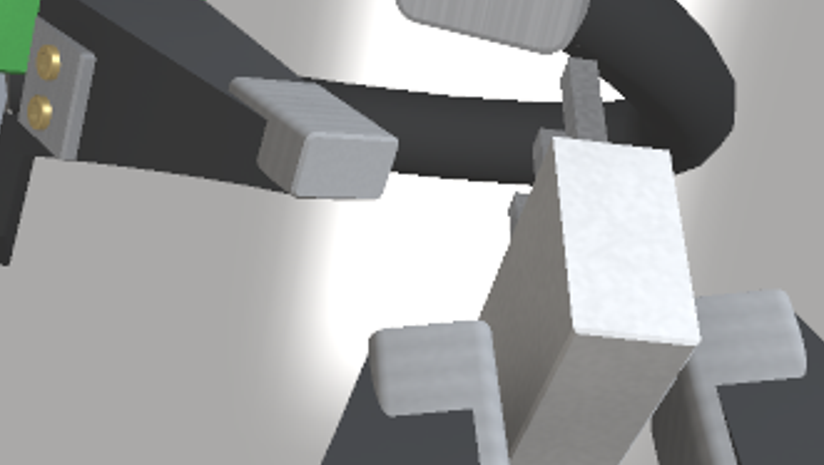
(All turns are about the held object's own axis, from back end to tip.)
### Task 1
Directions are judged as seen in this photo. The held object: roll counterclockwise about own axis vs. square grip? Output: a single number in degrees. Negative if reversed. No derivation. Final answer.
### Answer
-16
